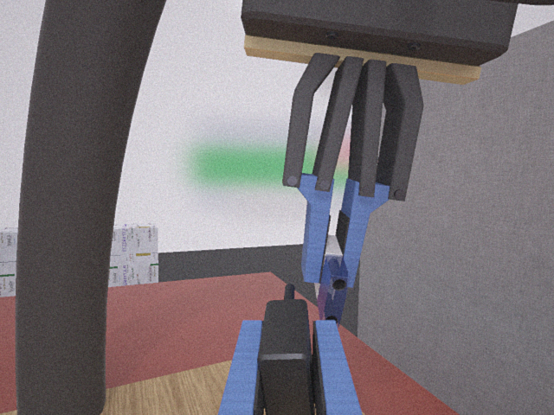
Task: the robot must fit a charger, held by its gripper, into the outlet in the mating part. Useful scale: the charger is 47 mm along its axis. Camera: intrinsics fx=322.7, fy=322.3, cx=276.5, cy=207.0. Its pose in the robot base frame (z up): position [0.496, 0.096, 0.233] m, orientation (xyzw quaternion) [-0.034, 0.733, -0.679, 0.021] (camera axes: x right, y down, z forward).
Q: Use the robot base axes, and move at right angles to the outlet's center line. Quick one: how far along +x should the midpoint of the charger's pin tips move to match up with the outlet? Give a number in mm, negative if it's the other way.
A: -18.9

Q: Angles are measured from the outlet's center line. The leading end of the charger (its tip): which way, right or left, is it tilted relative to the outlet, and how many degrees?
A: Right, 3°

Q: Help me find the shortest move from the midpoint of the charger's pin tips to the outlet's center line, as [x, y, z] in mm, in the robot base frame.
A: [-18.9, -0.6, 1.6]

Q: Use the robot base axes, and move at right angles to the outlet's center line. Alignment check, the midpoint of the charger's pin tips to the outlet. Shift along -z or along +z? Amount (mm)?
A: +z, 1.6 mm

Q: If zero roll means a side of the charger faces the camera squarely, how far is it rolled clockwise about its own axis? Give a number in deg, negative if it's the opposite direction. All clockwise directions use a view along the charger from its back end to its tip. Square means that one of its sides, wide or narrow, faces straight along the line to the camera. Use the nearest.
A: -7

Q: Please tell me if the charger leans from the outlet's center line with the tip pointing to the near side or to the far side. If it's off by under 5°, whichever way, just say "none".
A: none

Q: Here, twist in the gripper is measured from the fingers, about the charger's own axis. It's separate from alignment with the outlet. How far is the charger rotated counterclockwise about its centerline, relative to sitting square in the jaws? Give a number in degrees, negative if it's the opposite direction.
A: 5

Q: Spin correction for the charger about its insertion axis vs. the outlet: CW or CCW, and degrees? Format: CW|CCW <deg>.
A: CW 13

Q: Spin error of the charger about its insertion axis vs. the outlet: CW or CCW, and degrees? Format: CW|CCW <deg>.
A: CCW 13

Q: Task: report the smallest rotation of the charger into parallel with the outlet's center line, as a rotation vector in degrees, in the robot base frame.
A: [0, 1, 3]

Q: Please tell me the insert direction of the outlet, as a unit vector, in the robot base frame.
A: [0.05, -0.96, 0.26]

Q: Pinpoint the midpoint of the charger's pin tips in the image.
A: (291, 306)

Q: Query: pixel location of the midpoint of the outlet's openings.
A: (335, 303)

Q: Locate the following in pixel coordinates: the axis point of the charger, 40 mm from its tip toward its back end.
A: (288, 382)

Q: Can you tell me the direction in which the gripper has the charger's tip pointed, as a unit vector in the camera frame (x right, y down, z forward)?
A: [0.07, -0.33, 0.94]

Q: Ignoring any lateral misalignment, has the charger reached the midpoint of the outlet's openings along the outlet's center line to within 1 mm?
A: yes

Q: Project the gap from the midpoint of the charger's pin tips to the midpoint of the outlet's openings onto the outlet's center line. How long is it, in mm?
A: 0.3 mm

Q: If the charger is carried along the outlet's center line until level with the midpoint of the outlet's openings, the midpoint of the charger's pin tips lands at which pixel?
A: (291, 305)
